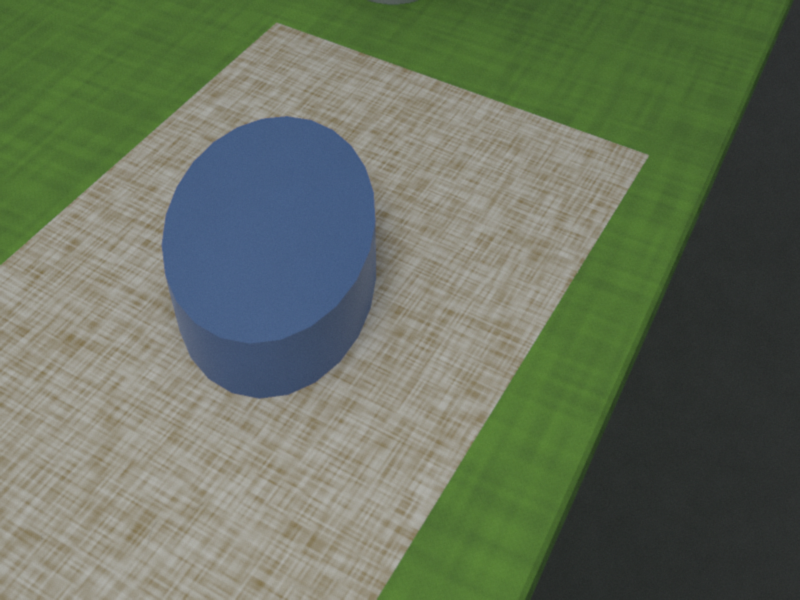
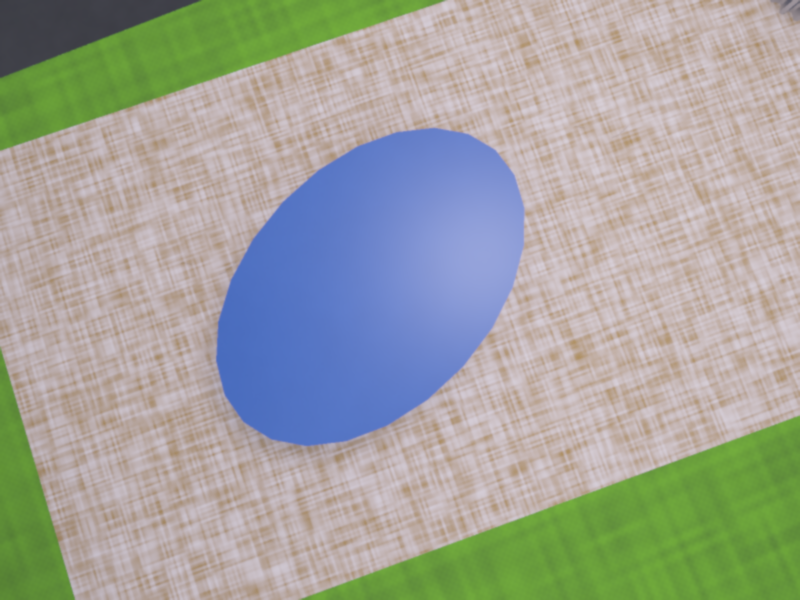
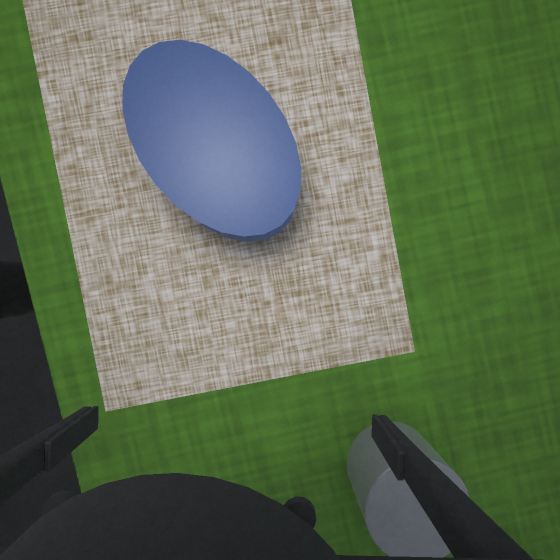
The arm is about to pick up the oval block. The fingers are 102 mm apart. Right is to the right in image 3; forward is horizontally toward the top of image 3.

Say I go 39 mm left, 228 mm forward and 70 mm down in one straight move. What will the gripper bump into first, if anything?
Nothing
